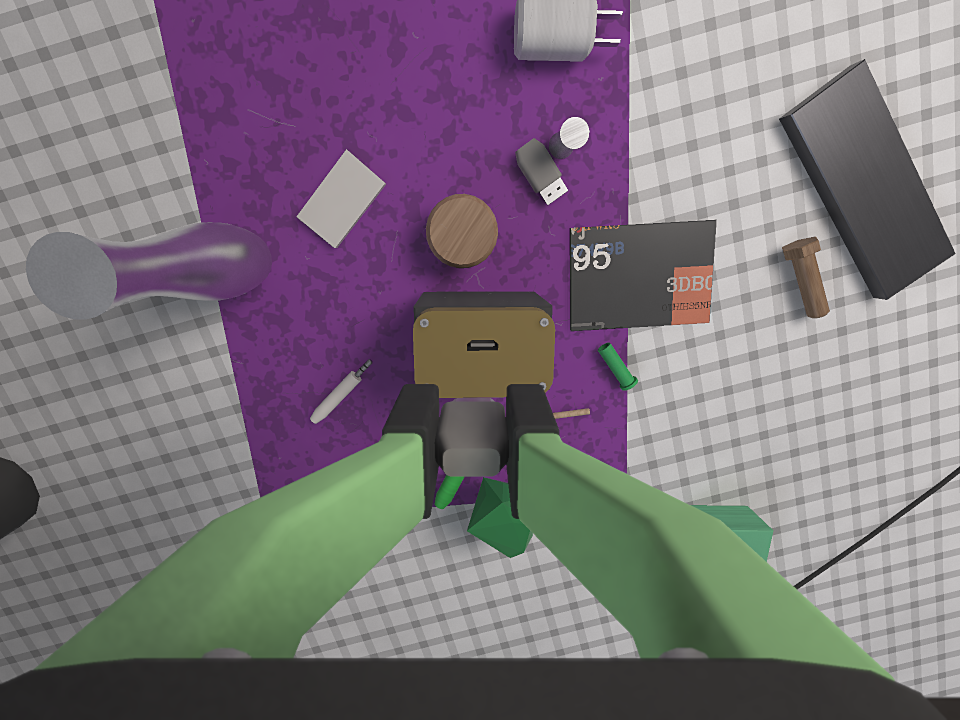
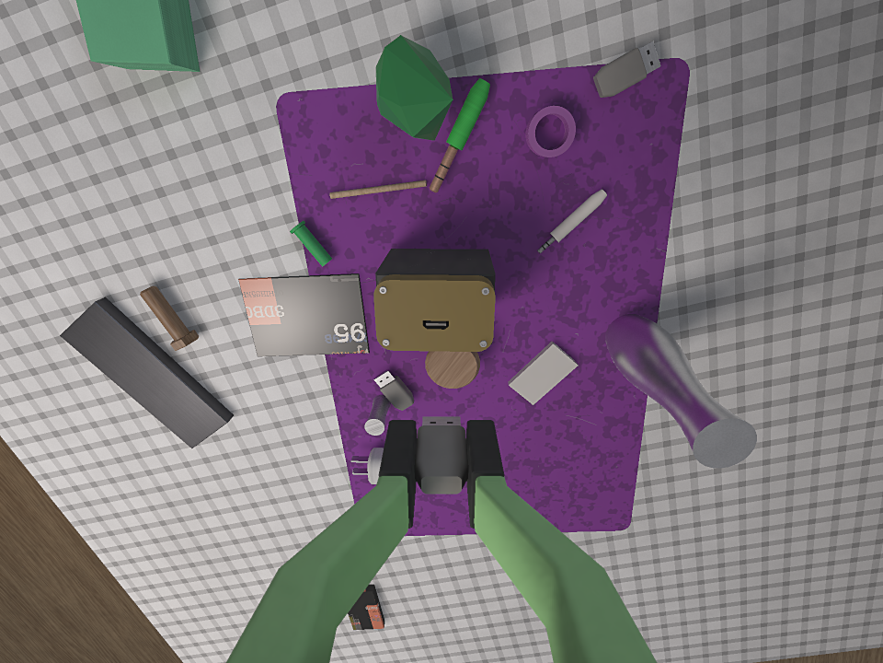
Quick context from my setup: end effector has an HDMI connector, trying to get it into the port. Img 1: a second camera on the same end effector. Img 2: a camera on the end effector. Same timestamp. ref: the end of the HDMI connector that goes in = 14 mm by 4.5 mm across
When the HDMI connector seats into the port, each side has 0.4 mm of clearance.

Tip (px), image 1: [473, 404]
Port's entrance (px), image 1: [482, 345]
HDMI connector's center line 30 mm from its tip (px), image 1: [471, 453]
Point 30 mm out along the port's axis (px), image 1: [485, 361]
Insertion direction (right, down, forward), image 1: [-0.04, -0.25, 0.97]
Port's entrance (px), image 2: [435, 325]
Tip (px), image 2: [441, 421]
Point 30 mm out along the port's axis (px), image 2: [433, 348]
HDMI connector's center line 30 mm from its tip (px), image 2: [441, 475]
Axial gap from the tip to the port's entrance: 88.4 mm
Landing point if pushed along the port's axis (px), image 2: [447, 329]
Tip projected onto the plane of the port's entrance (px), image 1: [469, 339]
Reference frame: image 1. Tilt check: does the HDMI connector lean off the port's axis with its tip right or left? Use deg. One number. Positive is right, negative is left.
2
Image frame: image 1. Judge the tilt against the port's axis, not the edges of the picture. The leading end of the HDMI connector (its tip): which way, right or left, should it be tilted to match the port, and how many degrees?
Left, 2°
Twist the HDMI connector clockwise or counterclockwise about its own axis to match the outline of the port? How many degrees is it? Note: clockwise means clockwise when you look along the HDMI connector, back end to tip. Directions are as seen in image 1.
0°
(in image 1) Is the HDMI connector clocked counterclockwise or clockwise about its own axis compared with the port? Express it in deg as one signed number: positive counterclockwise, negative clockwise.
0
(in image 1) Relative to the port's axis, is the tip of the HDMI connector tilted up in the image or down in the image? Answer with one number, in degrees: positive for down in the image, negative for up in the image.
-1
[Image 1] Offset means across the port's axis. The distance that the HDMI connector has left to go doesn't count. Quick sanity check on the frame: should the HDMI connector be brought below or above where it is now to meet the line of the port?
Below
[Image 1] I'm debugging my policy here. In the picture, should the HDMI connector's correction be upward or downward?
Downward
